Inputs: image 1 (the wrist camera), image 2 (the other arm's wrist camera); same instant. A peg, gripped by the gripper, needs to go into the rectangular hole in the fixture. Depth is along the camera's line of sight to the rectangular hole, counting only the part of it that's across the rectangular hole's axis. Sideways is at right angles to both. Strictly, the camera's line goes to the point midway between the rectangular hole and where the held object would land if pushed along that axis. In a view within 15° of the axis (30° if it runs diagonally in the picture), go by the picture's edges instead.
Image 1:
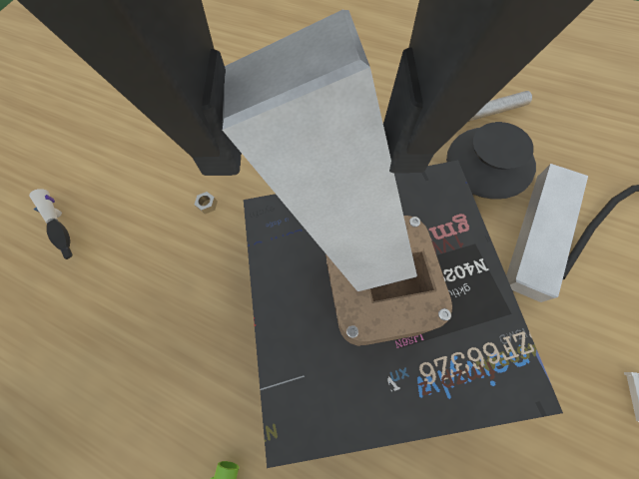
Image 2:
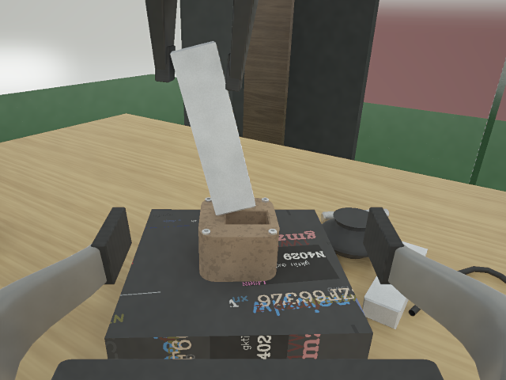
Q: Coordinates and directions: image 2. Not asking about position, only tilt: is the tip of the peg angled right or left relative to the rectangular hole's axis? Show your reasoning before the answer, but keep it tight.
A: Tip at (235, 207)
50 mm back along its center line: (218, 140)
If it were straight, that would be at (237, 140)
The difference has a component of 19.6 px left
At about 1.49 px/mm, that's 19.6 / 1.49 = 13.2 mm
Its upper end leans asin(13.2 / 50) = 15° that way, so its tip points right
=> Right
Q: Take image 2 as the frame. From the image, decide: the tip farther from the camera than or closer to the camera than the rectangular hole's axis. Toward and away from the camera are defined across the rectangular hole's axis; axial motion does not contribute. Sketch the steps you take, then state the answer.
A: Image 2: tip at (235, 207), rectangular hole at (246, 216)
Image 1: tip at (382, 267), rectangular hole at (398, 275)
Let g be the gap along the axis, d the offset away from image 2's camera, and s the offset to the right in image 2
s ≈ -8.1 mm
In image 2 it looks 6.5 mm out along the axis: 0.88 g + 0.47 d + 0.01 s = 6.5
In image 1 it looks -8.5 mm across the axis (right is positive): -0.67 d + 0.74 s = -8.5
Solving: g = 5.5 mm, d = 3.7 mm
=> Farther
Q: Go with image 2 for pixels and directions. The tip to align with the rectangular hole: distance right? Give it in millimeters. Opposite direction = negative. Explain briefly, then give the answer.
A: Tip at (235, 207), rectangular hole at (246, 216)
Gap along the axis ≈ 5.4 mm
Pushed straight in, it lands at (235, 214)
Its miss has a component of 11.2 px left
Scale that way ≈ 1.39 px/mm
Offset = 11.2 / 1.39 = 8.1 mm
=> +8.1
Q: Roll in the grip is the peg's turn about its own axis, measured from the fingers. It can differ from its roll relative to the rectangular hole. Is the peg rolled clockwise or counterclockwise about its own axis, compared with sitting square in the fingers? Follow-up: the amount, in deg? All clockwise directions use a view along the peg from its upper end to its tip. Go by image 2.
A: Counterclockwise, 7°
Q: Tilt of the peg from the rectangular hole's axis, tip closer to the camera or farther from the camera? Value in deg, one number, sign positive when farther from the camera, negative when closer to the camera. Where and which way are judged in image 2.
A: -6
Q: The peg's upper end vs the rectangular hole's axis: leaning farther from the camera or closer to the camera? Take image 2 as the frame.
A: Farther
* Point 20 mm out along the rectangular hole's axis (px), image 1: (406, 263)
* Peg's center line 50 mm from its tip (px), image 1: (358, 218)
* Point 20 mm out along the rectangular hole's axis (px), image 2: (247, 191)
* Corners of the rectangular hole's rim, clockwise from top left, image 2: (225, 210), (266, 210), (269, 223), (225, 223)
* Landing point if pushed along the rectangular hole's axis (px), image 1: (381, 270)
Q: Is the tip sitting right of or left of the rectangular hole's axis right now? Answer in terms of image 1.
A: Left
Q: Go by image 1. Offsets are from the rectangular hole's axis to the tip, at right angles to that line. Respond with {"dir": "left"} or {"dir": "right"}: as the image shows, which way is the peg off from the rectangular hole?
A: {"dir": "left"}
